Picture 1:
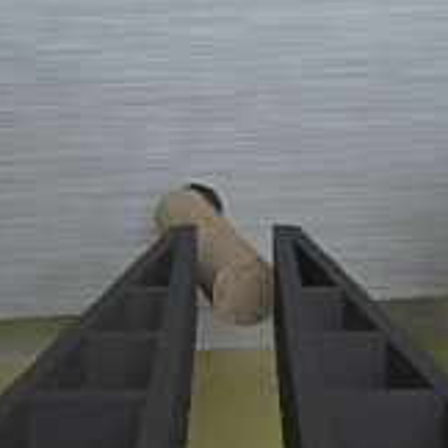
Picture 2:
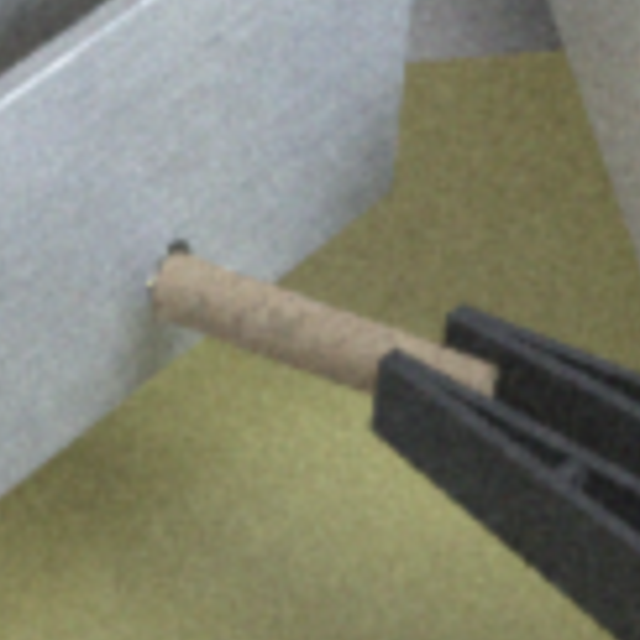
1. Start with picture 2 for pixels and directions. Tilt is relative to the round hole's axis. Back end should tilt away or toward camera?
toward
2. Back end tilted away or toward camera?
away
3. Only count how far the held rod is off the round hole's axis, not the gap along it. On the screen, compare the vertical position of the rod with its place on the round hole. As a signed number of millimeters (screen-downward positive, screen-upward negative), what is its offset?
+1.2 mm
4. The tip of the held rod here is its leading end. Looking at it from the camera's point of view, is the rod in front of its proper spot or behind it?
front
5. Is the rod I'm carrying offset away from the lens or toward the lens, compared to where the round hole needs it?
It's offset toward the lens.
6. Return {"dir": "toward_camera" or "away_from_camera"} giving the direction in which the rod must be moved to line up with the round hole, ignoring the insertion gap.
{"dir": "away_from_camera"}
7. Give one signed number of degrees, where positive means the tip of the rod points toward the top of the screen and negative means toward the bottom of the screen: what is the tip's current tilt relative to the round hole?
-6
